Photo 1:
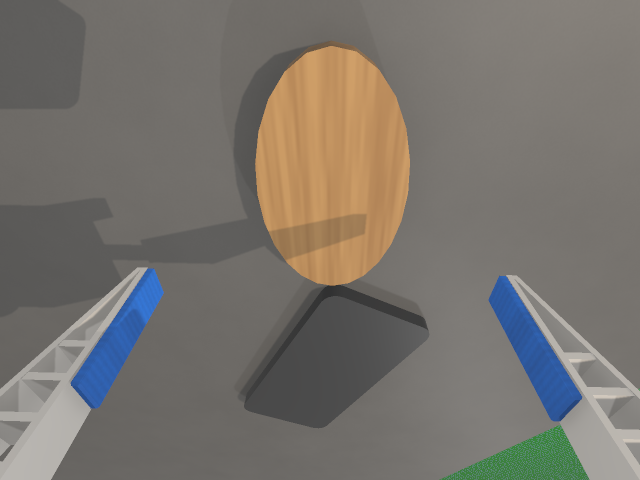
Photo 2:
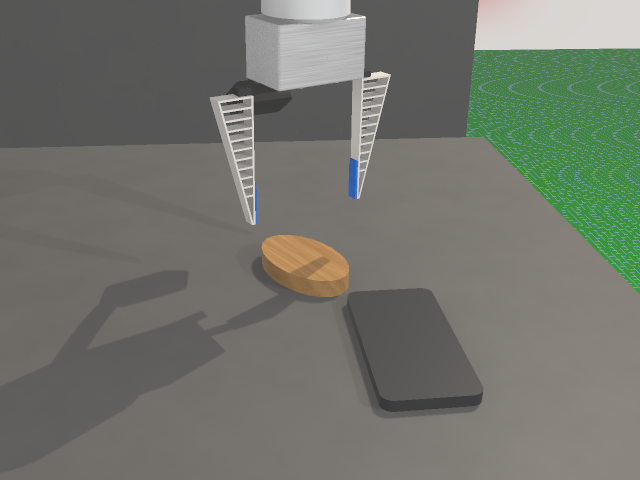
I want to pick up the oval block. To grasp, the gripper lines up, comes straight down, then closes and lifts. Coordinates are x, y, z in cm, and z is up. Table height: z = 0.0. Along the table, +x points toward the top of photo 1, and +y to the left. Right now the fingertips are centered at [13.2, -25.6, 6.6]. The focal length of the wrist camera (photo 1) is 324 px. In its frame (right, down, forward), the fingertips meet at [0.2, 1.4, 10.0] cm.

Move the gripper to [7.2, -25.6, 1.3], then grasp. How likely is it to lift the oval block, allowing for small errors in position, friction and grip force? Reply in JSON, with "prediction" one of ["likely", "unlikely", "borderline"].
{"prediction": "unlikely"}

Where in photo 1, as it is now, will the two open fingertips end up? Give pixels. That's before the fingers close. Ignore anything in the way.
[230, 292] and [417, 296]
